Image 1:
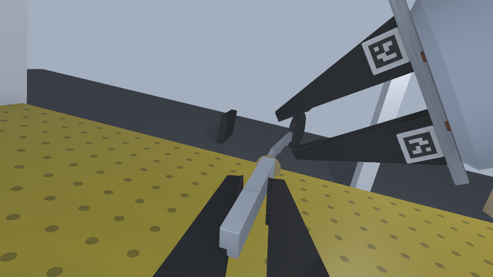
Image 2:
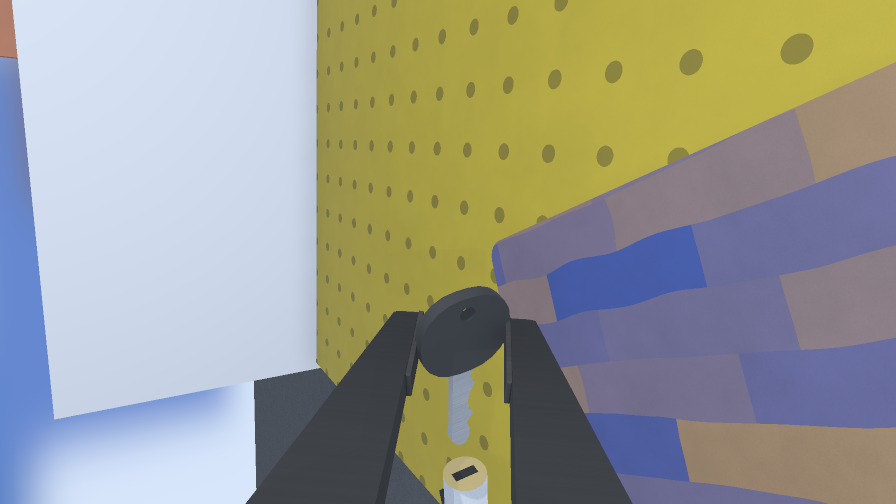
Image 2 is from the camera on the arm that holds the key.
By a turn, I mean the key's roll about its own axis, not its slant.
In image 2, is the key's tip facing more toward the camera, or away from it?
away
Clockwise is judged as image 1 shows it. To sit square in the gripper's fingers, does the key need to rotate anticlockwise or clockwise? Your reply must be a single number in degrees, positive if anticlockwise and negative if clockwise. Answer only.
+31
